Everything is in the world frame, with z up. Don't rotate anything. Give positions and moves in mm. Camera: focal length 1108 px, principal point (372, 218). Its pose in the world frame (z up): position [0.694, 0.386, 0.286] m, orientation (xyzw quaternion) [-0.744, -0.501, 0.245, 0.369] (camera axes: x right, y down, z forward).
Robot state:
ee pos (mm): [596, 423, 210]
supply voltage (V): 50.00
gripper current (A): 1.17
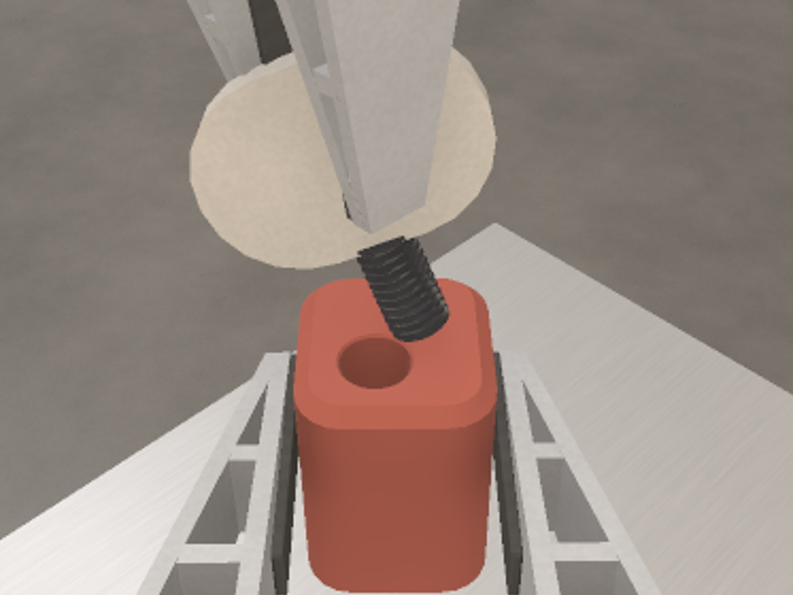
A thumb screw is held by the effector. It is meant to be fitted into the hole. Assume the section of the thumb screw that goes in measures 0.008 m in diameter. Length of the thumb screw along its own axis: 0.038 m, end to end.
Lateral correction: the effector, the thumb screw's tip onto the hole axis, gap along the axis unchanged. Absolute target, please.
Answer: [597, 416, 210]
